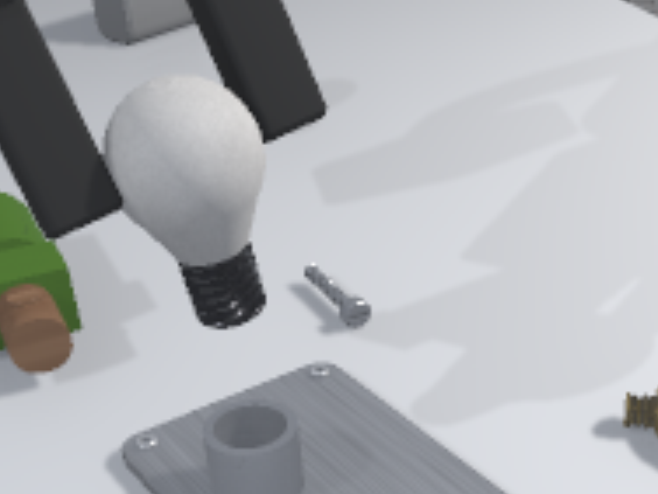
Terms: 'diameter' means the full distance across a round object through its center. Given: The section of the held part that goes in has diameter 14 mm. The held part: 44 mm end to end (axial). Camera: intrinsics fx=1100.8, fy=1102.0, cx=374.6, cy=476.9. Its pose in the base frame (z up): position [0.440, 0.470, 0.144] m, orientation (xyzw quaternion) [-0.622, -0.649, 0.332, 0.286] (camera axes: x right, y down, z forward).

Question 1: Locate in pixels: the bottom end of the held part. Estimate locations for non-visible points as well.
(232, 308)

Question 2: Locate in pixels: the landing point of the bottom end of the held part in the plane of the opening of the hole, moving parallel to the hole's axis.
(246, 413)

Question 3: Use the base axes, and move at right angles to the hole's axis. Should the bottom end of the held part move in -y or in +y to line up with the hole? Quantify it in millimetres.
1.5 mm +y

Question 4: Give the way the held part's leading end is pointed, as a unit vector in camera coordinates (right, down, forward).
[0.18, 0.72, 0.67]

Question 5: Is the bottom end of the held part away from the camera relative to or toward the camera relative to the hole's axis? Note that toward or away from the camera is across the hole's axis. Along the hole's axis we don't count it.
Away

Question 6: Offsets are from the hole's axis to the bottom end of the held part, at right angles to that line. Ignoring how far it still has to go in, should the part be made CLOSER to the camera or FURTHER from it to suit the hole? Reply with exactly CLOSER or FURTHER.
CLOSER

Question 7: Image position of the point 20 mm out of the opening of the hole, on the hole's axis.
(238, 339)

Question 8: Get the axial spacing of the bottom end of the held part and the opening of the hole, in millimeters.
23.9

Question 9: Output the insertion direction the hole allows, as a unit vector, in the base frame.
[0.00, 0.00, -1.00]

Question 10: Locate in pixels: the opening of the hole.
(250, 426)

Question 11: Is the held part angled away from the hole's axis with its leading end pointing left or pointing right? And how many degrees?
8.4 degrees right

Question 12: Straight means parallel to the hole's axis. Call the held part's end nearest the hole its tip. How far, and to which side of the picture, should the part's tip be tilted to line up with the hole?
8.4° to the left

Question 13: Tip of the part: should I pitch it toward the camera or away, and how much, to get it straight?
Toward, 3.2°

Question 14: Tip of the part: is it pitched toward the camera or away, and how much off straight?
Away, 3.2°

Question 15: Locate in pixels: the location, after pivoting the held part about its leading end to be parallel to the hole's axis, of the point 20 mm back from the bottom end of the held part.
(218, 209)

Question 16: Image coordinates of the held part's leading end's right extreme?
(266, 300)
